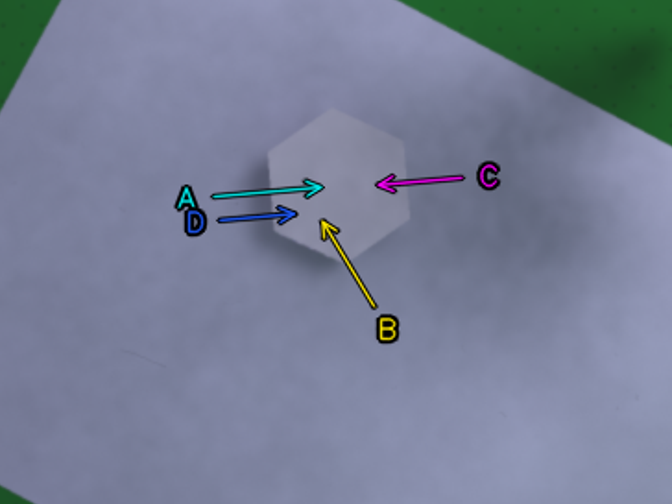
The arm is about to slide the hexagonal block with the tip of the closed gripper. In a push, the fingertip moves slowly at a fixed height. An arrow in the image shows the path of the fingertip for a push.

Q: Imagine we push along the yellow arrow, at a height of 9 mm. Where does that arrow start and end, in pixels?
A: From (374, 306) to (322, 222)

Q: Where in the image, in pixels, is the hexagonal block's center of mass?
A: (337, 187)

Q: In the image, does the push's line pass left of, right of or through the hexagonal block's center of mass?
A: Left of it

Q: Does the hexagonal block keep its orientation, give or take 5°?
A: No
